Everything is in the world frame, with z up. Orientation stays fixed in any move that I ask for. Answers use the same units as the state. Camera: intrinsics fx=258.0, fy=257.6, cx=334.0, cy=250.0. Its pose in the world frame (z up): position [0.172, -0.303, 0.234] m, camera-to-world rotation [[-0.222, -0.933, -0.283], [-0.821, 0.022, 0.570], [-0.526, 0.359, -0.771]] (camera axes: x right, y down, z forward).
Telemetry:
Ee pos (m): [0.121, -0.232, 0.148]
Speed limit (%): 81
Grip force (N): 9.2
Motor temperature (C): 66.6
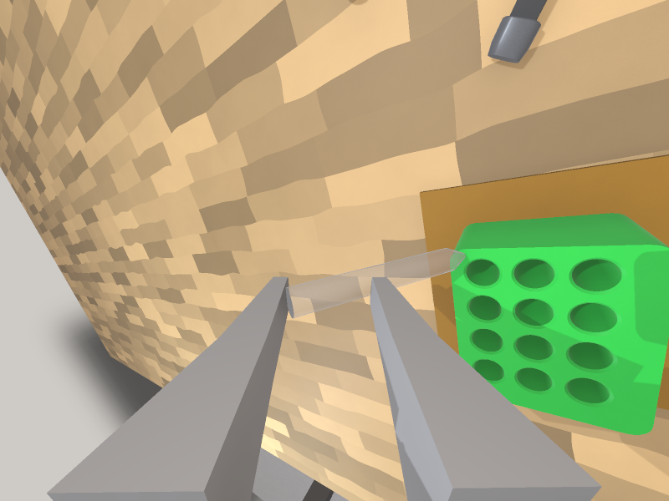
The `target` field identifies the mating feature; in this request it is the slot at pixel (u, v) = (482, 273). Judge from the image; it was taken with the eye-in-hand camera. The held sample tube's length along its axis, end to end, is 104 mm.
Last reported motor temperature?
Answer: 66.6 C
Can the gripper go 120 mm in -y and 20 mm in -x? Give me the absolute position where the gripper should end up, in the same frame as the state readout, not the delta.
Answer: [0.101, -0.352, 0.148]
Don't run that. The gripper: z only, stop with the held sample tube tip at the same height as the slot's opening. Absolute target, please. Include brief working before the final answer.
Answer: Now at [0.121, -0.232, 0.148]
Move by [0.000, 0.000, -0.001]
x: 0.121 + 0.000 = 0.121
y: -0.232 + 0.000 = -0.232
z: 0.148 - 0.001 = 0.147
So: [0.121, -0.232, 0.147]
